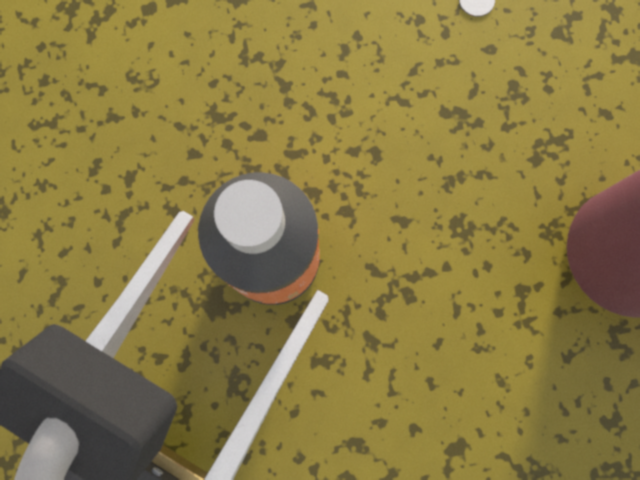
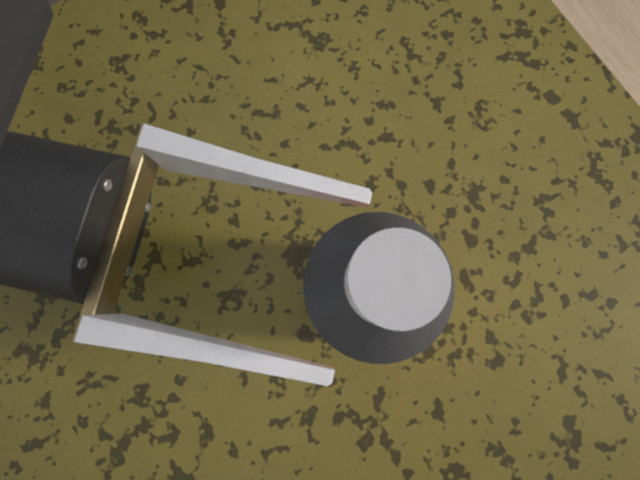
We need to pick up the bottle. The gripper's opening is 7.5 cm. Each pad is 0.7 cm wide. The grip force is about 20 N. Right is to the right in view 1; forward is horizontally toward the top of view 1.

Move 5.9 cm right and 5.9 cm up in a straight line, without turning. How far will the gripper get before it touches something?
About 1.6 cm
